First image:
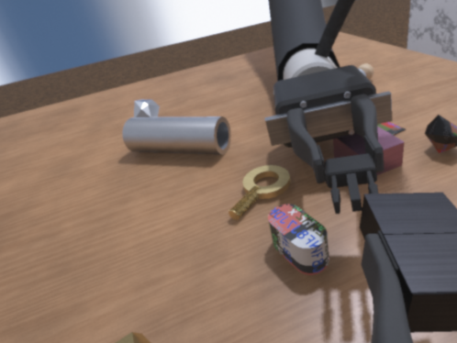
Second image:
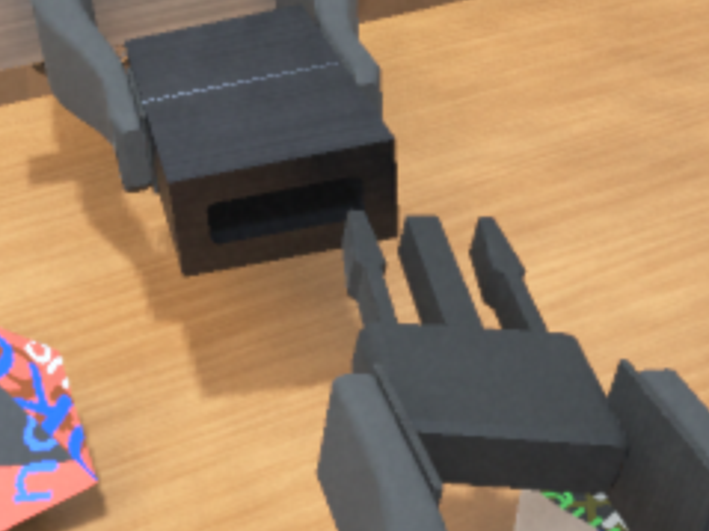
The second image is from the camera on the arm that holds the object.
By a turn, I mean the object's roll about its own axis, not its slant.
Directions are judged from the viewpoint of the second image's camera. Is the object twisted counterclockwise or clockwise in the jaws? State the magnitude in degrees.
0°

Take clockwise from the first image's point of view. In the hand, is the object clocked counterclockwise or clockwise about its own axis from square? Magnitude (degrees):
0°

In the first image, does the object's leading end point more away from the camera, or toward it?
toward

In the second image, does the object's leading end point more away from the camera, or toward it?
away
